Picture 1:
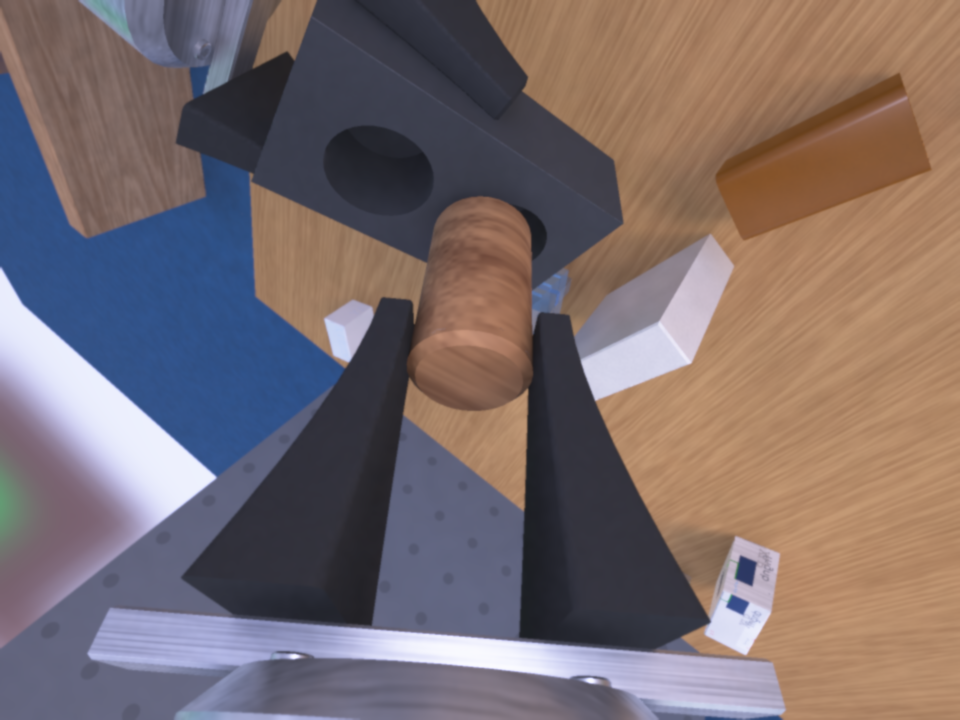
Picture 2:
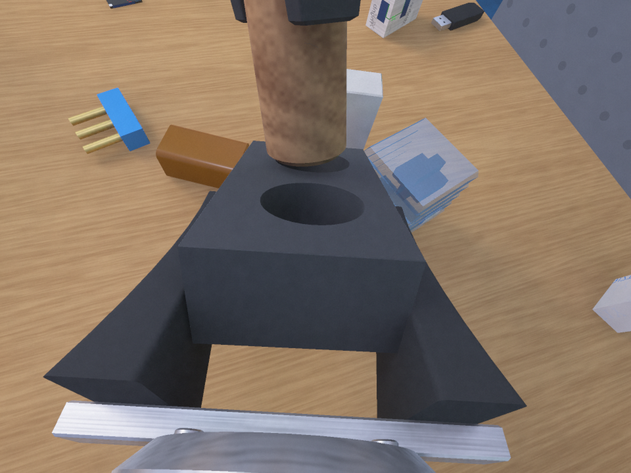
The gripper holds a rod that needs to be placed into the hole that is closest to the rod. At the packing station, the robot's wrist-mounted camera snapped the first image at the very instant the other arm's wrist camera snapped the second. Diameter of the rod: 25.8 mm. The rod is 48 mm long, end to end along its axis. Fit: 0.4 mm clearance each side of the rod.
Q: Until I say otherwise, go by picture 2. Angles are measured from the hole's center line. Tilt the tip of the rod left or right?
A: Left

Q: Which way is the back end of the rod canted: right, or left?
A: It's canted left.

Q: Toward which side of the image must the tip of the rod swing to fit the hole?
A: Left

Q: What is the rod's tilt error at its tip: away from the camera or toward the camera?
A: The tip is off by 8° away from the camera.

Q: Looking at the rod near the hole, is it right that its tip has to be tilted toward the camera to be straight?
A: Yes

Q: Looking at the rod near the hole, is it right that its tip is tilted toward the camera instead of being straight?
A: No

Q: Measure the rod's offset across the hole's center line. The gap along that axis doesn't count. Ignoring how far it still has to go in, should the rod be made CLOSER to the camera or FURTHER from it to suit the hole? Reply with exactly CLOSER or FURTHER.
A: FURTHER

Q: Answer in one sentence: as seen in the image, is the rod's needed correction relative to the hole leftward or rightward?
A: Its needed correction is rightward.

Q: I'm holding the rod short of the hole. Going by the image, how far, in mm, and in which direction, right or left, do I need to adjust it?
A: 2 mm, right
